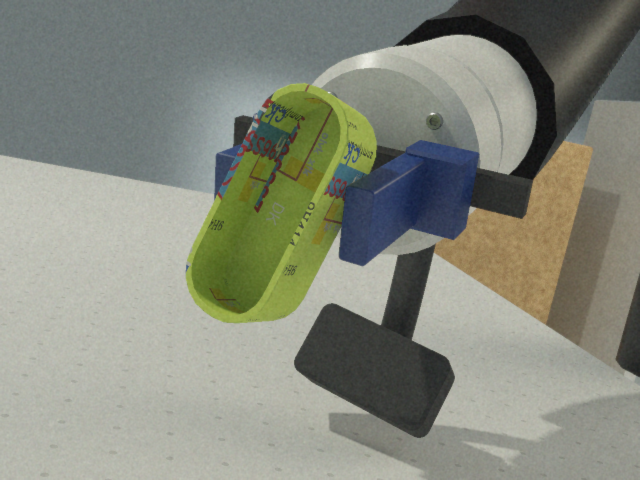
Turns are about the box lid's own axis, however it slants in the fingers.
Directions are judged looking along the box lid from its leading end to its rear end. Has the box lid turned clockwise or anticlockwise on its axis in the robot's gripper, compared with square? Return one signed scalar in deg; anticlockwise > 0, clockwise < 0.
-13
